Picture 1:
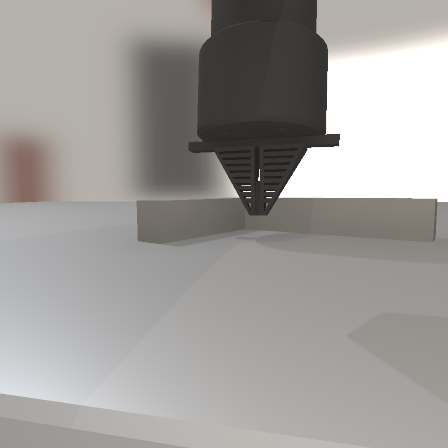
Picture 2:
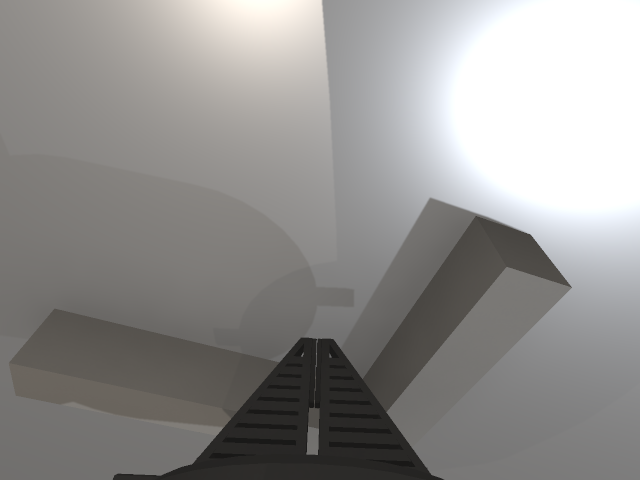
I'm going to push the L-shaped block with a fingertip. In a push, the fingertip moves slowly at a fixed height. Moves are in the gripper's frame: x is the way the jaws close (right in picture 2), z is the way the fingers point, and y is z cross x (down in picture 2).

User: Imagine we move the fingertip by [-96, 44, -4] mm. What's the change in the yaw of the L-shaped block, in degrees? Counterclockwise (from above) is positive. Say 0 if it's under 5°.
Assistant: 19

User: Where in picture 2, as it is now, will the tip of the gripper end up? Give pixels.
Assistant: [78, 403]

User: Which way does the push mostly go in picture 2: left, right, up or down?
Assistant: left

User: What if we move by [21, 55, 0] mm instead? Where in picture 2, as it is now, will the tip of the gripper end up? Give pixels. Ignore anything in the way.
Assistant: [361, 416]
